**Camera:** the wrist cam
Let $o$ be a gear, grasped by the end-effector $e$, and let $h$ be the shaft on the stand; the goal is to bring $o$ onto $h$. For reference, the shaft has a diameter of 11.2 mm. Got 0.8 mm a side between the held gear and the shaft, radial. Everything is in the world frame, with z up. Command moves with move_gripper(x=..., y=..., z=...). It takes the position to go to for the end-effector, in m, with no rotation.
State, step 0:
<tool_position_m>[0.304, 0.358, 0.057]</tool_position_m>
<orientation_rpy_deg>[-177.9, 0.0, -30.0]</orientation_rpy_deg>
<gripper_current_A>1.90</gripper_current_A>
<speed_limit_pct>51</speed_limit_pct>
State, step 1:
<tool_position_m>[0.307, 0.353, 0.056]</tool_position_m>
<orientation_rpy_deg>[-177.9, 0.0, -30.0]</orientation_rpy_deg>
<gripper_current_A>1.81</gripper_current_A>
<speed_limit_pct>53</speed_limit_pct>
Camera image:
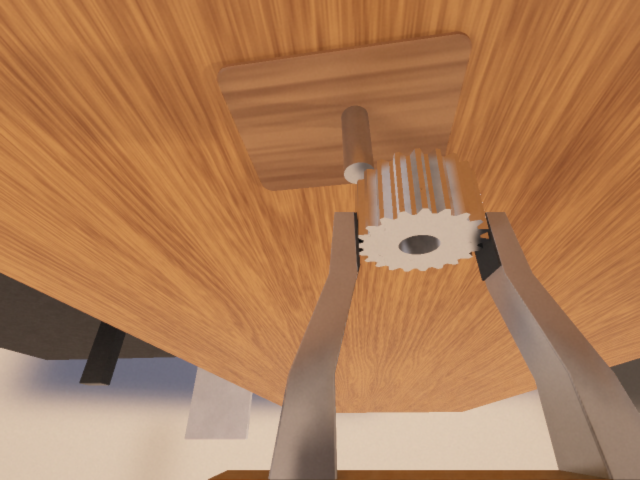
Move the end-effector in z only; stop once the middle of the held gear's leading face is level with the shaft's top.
move_gripper(x=0.307, y=0.353, z=0.047)

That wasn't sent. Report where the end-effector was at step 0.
[0.304, 0.358, 0.057]

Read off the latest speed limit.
53%
